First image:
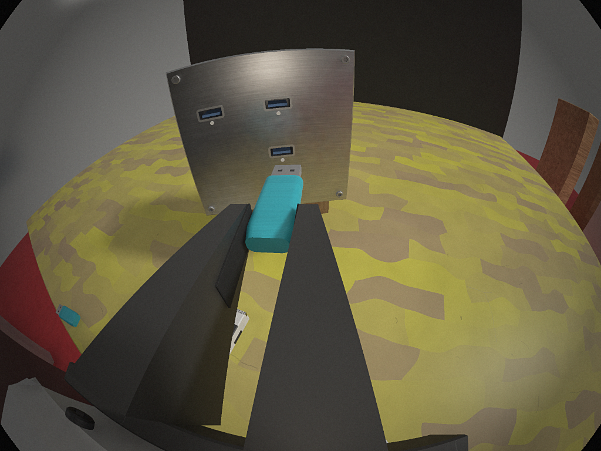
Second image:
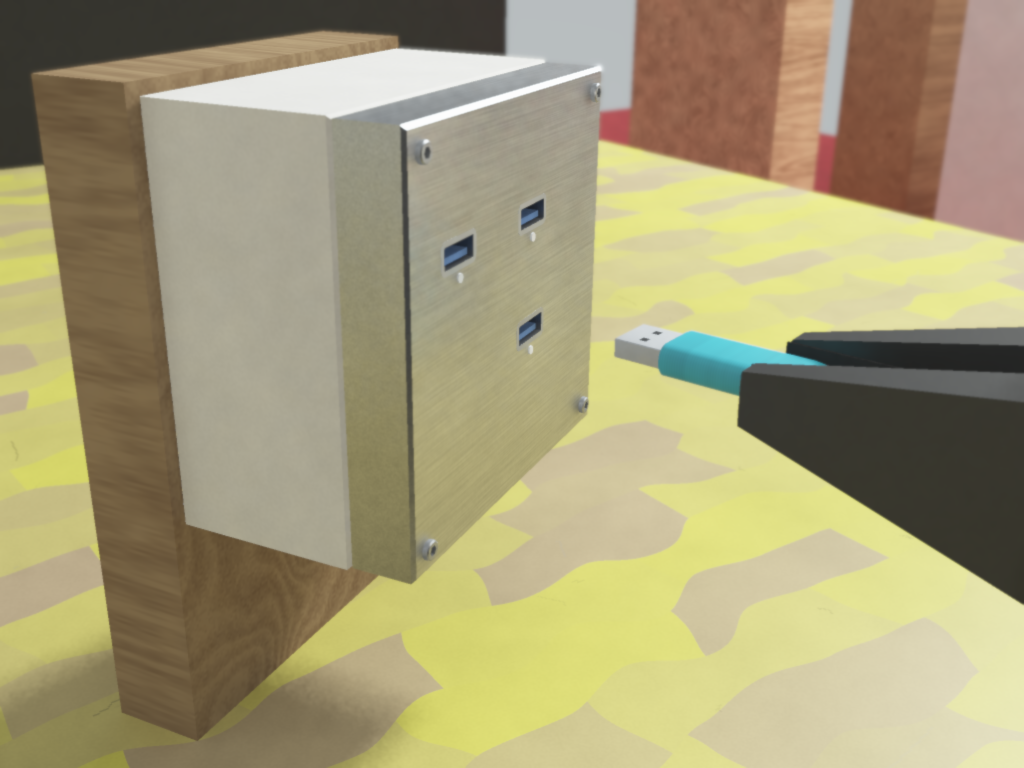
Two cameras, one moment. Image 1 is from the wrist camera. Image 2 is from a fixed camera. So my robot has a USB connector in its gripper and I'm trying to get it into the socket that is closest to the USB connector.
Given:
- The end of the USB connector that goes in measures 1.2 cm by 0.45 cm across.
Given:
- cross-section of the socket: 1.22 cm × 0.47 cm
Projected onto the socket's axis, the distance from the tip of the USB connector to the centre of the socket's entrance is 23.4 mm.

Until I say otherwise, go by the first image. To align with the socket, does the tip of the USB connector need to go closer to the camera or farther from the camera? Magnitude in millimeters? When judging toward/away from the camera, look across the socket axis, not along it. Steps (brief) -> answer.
The first image: tip at (288, 169), socket at (281, 151)
The second image: tip at (628, 340), socket at (530, 328)
Let g be the gap along the axis, d the offset away from the first image's camera, and s the offset to the right in the first image
s ≈ 1.7 mm
In the first image it looks 8.5 mm out along the axis: 0.39 g + 0.92 d - 0.02 s = 8.5
In the second image it looks 22.0 mm out along the axis: 0.92 g + 0.17 d + 0.35 s = 22.0
Solving: g = 23.4 mm, d = -0.6 mm
=> 0.6 mm farther

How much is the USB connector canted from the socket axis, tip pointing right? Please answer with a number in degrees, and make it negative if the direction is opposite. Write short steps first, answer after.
Tip at (288, 169)
30 mm back along its center line: (277, 208)
If it were straight, that would be at (295, 208)
The difference has a component of 18.4 px left
At about 2.88 px/mm, that's 18.4 / 2.88 = 6.4 mm
Its rear end leans asin(6.4 / 30) = 12° that way, so its tip points right
=> 12

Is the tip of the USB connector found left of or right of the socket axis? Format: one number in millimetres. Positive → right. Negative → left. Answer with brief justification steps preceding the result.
Tip at (288, 169), socket at (281, 151)
Gap along the axis ≈ 23.4 mm
Pushed straight in, it lands at (284, 149)
Its miss has a component of 3.1 px right
Scale that way ≈ 1.84 px/mm
Offset = 3.1 / 1.84 = 1.7 mm
=> 1.7
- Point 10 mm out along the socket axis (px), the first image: (282, 158)
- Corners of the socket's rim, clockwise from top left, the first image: (270, 148), (292, 146), (293, 154), (271, 156)
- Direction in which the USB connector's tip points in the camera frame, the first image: [0.09, -0.67, 0.74]
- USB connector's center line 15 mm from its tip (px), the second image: (687, 355)
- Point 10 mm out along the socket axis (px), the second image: (570, 335)
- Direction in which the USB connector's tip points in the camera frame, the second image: [-0.79, -0.23, 0.56]
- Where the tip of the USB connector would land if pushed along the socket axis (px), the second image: (533, 323)
